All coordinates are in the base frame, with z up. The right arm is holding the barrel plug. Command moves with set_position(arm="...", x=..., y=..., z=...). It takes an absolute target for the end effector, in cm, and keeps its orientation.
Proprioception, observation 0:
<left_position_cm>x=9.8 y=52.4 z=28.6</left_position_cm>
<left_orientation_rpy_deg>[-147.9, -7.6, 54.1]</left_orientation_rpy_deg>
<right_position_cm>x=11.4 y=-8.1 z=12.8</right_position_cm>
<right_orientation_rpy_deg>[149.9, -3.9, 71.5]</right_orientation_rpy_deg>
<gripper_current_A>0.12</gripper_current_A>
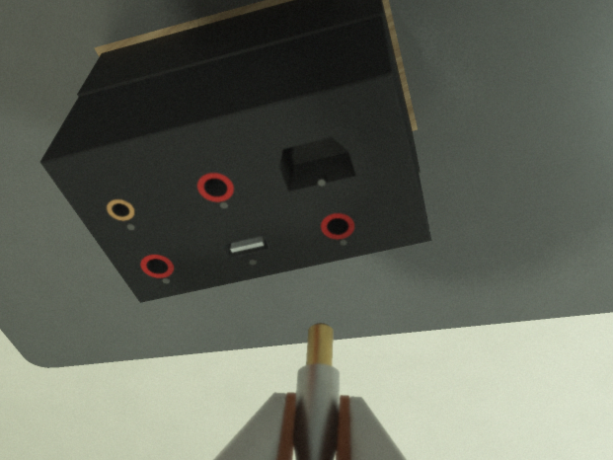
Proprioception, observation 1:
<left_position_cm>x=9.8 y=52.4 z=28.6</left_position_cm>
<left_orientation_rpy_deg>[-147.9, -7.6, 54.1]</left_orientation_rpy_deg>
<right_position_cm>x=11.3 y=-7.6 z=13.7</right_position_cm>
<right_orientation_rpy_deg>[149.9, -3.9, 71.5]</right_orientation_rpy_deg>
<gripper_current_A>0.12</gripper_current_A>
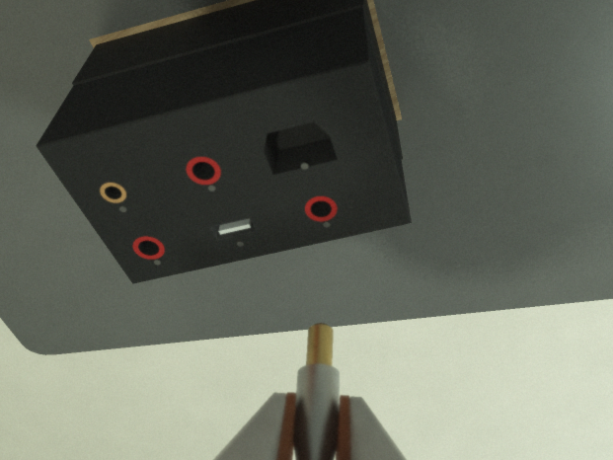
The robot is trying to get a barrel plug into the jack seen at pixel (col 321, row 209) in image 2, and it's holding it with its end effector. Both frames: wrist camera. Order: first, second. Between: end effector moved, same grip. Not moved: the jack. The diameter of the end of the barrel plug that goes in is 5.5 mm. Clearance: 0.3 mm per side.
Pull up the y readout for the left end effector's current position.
52.4 cm
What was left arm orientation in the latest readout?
[-147.9, -7.6, 54.1]
